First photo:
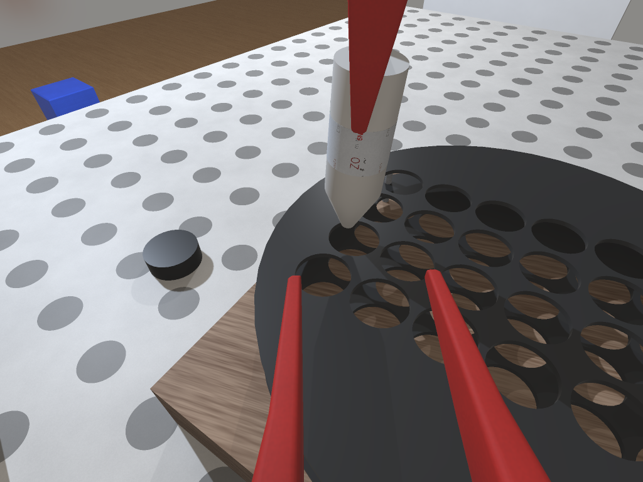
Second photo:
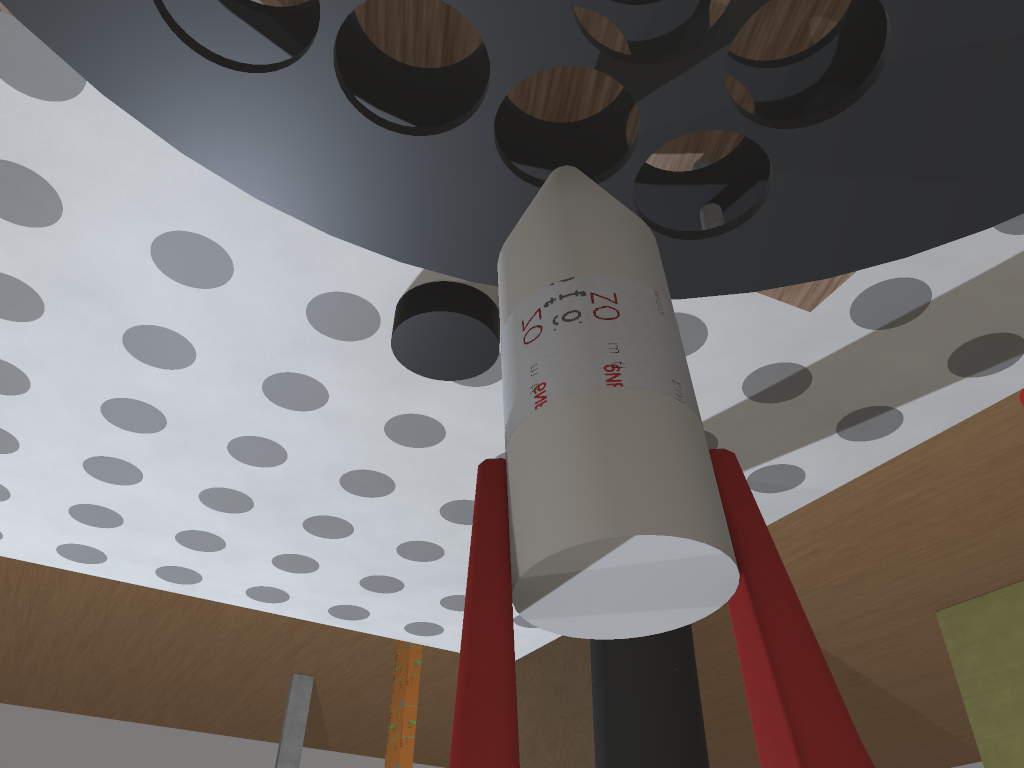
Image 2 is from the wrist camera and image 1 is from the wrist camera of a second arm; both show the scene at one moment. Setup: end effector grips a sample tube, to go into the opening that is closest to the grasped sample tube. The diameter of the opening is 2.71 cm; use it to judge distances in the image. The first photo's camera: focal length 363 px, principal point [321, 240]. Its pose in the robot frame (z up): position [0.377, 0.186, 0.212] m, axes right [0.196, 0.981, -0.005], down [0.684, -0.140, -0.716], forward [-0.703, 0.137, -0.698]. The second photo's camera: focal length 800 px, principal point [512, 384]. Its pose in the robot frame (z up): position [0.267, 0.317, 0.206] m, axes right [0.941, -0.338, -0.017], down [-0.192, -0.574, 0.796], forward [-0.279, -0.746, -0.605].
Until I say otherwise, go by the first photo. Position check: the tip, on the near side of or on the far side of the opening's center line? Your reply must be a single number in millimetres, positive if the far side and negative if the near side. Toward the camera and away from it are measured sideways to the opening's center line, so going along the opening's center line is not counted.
0.3
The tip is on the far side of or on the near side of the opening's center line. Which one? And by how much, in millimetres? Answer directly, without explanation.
far side, 0.3 mm
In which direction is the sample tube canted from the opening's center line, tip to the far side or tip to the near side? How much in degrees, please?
far side, 3°
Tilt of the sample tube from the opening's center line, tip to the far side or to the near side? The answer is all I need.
far side
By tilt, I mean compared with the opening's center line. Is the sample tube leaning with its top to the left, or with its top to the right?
Top to the right
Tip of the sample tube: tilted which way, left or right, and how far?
3° to the left
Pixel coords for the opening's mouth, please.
[354, 237]
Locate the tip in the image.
[347, 223]
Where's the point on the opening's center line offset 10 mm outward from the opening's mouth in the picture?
[355, 223]
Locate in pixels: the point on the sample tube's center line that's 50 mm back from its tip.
[360, 138]
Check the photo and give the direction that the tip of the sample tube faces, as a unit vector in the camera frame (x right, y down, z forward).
[-0.05, 0.67, 0.74]
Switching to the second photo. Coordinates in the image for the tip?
[565, 181]
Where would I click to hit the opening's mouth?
[566, 133]
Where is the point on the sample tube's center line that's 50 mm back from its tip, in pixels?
[595, 389]
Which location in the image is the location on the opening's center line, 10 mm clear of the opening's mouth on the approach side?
[567, 167]
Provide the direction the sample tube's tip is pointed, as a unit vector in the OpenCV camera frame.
[-0.04, -0.76, 0.65]
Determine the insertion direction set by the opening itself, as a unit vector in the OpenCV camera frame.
[0.02, -0.80, 0.60]
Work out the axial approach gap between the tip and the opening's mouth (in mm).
9.0 mm
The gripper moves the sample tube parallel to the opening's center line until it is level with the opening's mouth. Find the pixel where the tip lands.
[564, 150]
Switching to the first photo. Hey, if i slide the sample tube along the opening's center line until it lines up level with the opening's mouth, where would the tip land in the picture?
[346, 236]
